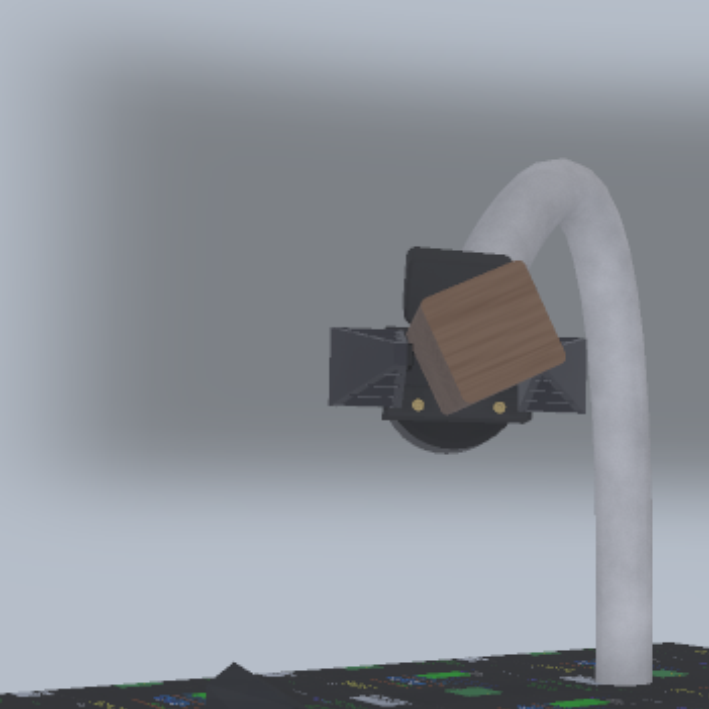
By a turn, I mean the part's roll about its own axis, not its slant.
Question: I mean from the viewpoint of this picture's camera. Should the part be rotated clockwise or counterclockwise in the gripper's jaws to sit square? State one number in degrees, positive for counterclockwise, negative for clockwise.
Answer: -26

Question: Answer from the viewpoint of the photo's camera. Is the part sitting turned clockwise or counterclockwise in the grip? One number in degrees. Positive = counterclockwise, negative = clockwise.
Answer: 26

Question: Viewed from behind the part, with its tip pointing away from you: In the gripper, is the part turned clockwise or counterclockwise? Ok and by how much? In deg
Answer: 26 deg clockwise

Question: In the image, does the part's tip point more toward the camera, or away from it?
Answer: toward
